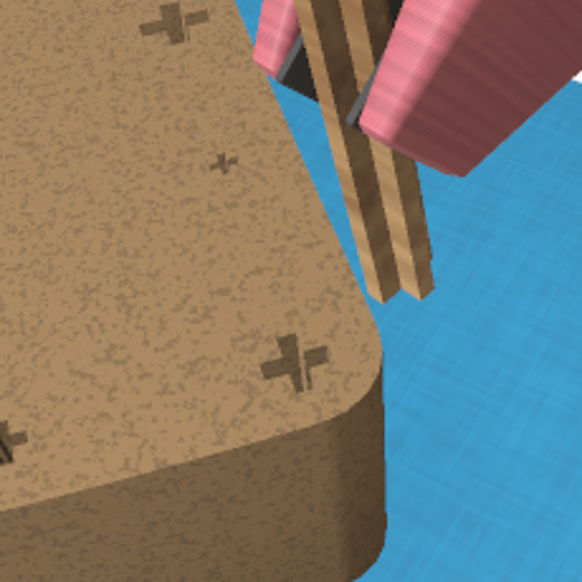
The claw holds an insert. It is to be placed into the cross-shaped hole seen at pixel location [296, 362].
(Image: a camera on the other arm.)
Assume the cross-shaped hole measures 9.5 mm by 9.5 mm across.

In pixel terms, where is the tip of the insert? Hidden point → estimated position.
(401, 277)
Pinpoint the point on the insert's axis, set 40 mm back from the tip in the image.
(350, 37)
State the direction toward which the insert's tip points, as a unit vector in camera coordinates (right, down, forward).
[0.12, 0.66, 0.74]
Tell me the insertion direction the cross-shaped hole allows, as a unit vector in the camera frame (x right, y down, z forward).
[-0.01, 0.70, 0.71]
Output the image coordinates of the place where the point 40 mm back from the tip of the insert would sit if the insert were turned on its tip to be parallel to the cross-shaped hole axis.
(402, 23)
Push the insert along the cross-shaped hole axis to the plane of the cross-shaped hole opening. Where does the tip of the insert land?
(401, 324)
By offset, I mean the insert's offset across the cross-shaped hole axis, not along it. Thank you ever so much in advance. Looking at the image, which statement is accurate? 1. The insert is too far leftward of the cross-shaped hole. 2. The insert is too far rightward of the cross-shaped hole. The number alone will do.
2
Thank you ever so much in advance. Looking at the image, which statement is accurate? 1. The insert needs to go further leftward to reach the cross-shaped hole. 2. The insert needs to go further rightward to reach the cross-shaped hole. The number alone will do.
1
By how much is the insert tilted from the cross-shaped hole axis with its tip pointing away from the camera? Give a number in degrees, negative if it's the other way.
2.2
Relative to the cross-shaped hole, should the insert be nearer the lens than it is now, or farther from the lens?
Nearer
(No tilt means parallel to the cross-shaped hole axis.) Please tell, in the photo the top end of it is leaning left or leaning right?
left
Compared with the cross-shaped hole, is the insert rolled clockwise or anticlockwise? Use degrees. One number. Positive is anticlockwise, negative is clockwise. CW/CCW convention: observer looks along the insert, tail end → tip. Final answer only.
26.2
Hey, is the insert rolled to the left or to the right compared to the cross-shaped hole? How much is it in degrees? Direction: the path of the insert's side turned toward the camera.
right, 26.2°
